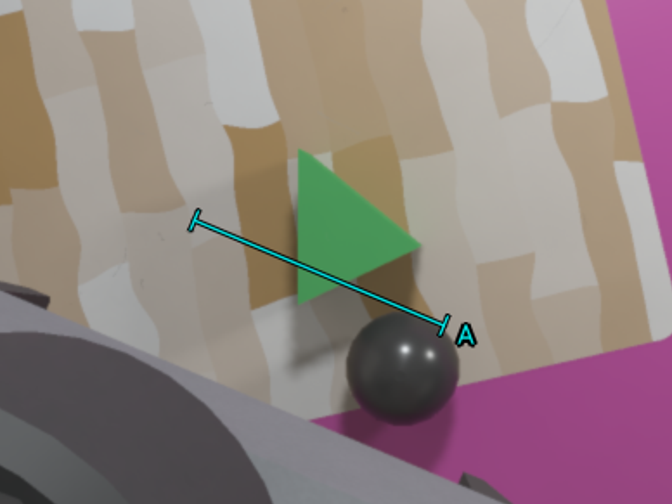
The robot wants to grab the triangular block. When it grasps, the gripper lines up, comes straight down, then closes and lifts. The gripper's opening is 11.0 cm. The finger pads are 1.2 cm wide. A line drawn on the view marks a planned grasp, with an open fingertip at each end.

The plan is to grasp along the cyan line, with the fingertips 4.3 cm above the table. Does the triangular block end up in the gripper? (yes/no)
no
